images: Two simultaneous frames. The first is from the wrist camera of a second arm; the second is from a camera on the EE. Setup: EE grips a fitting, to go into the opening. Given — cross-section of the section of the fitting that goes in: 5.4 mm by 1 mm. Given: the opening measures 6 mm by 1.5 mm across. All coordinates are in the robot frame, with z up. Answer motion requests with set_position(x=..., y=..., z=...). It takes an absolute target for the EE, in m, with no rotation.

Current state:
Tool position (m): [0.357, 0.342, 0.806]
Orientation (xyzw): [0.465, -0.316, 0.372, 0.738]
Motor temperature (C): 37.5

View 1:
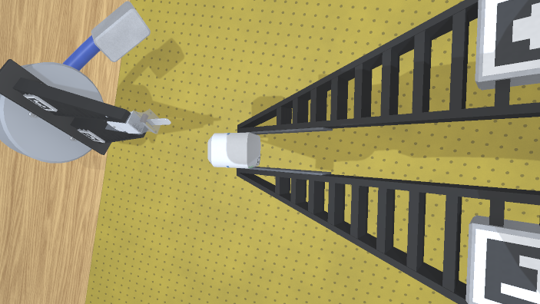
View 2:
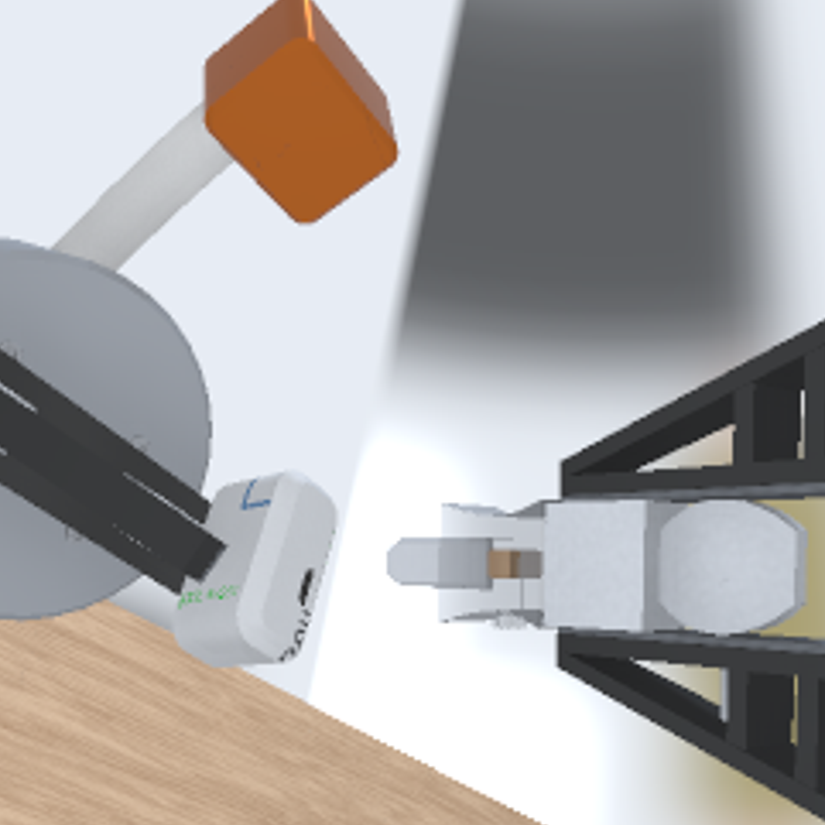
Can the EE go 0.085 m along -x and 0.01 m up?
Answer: set_position(x=0.272, y=0.342, z=0.816)
